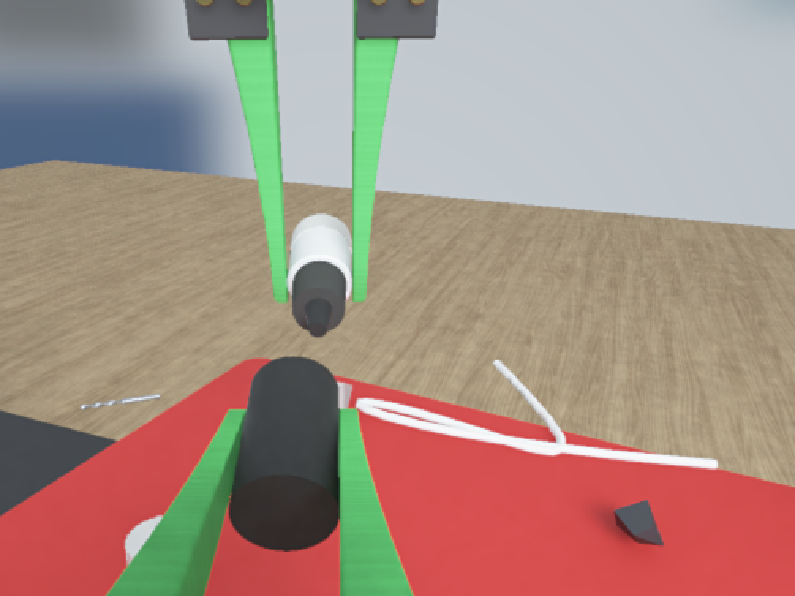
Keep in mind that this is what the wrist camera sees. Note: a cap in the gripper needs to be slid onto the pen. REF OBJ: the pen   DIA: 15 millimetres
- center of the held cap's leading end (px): (294, 391)
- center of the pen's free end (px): (317, 330)
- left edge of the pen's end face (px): (308, 329)
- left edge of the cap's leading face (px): (250, 389)
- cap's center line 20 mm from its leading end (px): (289, 456)
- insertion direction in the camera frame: [-0.01, -0.56, 0.83]
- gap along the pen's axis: 25 mm
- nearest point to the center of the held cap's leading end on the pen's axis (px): (314, 391)
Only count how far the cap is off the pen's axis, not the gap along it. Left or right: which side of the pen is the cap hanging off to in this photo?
left
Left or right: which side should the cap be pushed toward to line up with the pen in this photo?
right
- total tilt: 0 degrees
